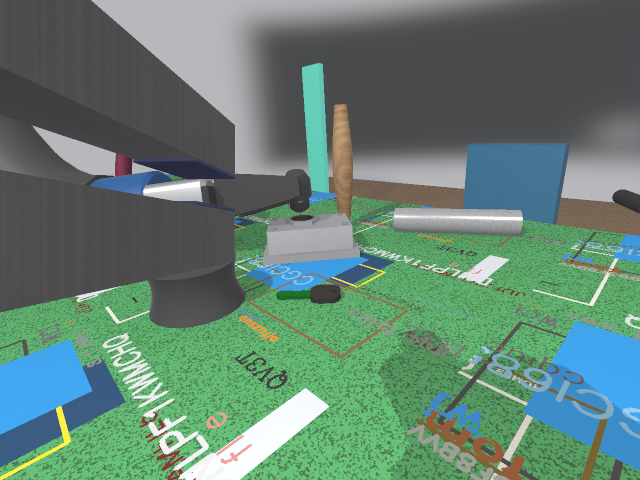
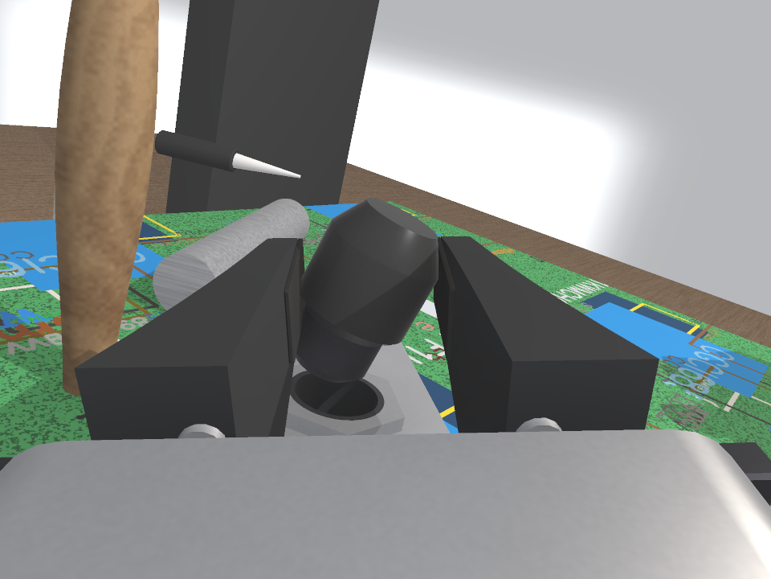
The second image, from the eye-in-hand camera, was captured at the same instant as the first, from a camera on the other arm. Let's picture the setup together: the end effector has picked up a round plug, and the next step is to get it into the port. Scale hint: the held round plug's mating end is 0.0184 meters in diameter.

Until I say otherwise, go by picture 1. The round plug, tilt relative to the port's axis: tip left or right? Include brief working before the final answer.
Tip at (300, 208)
30 mm back along its center line: (296, 178)
If it were straight, that would be at (297, 176)
The difference has a component of 1.7 px left
At about 1.13 px/mm, that's 1.7 / 1.13 = 1.5 mm
Its back end leans asin(1.5 / 30) = 3° that way, so its tip points right
Answer: Right
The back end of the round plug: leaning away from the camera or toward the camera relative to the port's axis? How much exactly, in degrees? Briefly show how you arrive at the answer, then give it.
If it were straight, the round plug would be seen about 77° from end-on
It's seen about 62° from end-on
Its back end leans 77 - 62 = 15° toward the camera, so its tip points away from the camera
Answer: Toward, 15 degrees
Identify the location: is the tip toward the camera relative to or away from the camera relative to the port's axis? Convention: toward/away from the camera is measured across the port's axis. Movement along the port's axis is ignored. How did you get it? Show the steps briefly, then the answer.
Picture 1: tip at (300, 208), port at (302, 217)
Picture 2: tip at (322, 363), port at (336, 393)
Let g be the gap along the axis, d the offset away from picture 1's camera, and s the offset to the right in picture 1
s ≈ -1.1 mm
In picture 1 it looks 8.4 mm out along the axis: 0.97 g + 0.26 d = 8.4
In picture 2 it looks -4.4 mm across the axis (right is positive): -0.97 d - 0.25 s = -4.4
Solving: g = 7.4 mm, d = 4.8 mm
Answer: Away
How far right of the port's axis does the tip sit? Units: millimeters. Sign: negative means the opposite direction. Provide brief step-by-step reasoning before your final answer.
Tip at (300, 208), port at (302, 217)
Gap along the axis ≈ 7.4 mm
Pushed straight in, it lands at (300, 216)
Its miss has a component of 1.2 px left
Scale that way ≈ 1.08 px/mm
Offset = 1.2 / 1.08 = 1.1 mm
Answer: -1.1
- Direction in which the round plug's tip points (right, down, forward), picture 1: [0.09, 0.82, 0.56]
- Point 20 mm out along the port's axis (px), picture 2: (354, 310)
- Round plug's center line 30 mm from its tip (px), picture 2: (388, 244)
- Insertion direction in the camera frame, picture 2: [-0.22, 0.92, 0.32]
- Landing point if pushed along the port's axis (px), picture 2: (315, 393)
